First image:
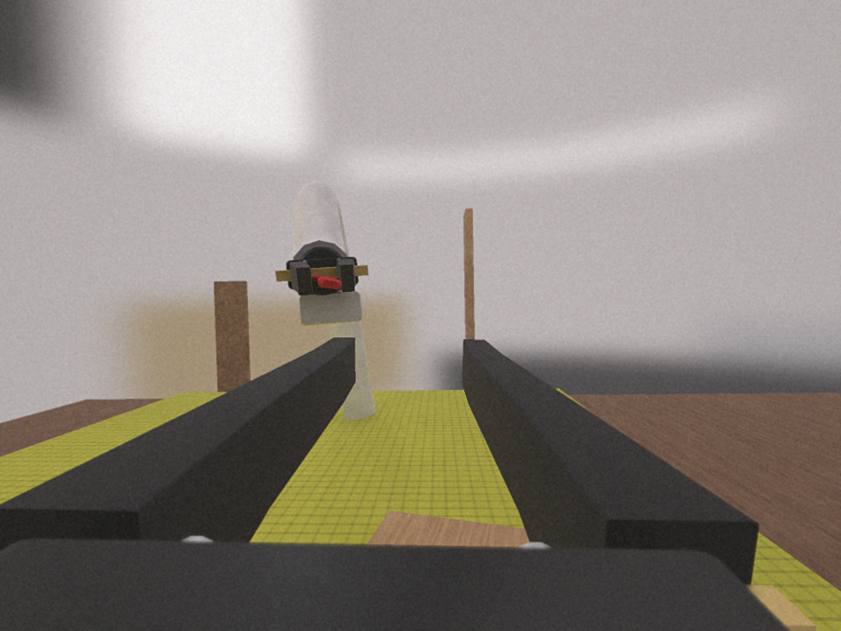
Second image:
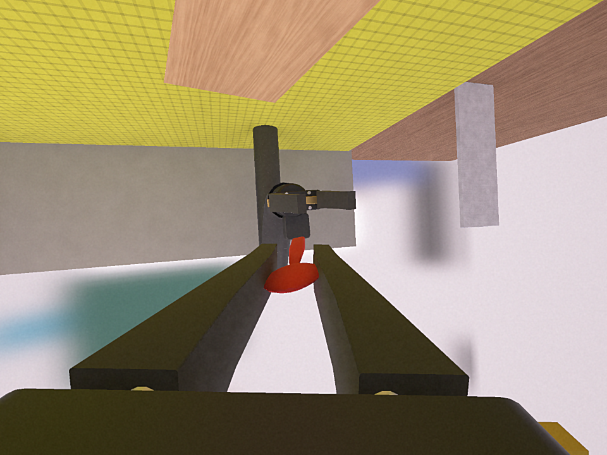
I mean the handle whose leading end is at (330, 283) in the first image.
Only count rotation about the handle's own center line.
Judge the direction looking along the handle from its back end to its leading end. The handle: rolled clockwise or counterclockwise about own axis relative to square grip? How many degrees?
Counterclockwise, 12.7 degrees

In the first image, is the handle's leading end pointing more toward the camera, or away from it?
Toward

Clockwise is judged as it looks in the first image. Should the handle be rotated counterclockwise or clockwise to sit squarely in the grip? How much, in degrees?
Counterclockwise, 12.7 degrees
